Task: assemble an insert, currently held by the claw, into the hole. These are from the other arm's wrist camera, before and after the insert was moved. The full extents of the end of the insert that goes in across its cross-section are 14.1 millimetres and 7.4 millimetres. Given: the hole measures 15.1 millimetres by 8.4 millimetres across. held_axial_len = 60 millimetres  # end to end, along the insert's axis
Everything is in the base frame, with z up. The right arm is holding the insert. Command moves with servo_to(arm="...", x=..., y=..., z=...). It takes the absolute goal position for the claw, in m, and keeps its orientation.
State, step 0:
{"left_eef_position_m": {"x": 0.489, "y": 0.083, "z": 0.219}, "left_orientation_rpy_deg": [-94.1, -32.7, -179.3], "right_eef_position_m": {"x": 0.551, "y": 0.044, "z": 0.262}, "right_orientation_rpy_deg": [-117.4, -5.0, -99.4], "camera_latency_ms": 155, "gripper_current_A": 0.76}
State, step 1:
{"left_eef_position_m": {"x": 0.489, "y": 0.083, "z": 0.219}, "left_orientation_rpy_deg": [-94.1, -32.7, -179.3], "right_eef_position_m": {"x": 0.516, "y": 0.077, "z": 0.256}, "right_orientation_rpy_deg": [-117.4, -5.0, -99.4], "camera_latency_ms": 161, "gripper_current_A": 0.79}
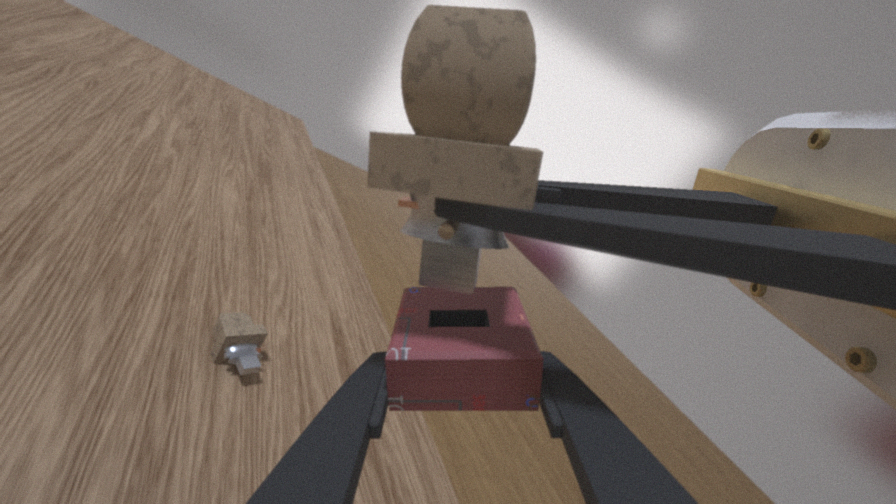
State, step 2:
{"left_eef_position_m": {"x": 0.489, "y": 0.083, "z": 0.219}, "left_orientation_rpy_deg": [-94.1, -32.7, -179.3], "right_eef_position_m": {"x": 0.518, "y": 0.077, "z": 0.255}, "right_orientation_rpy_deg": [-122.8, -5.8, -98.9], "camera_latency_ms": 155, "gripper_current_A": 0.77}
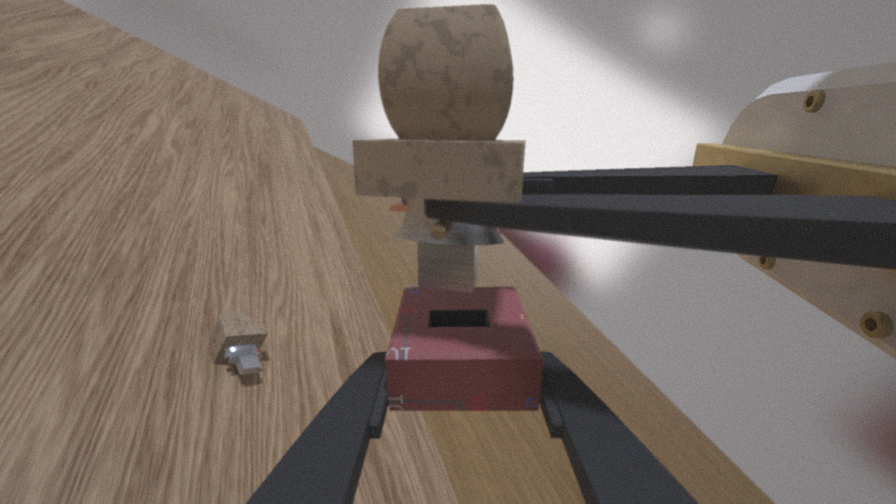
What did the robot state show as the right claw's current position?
{"x": 0.518, "y": 0.077, "z": 0.255}

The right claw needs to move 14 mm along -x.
servo_to(arm="right", x=0.504, y=0.077, z=0.255)
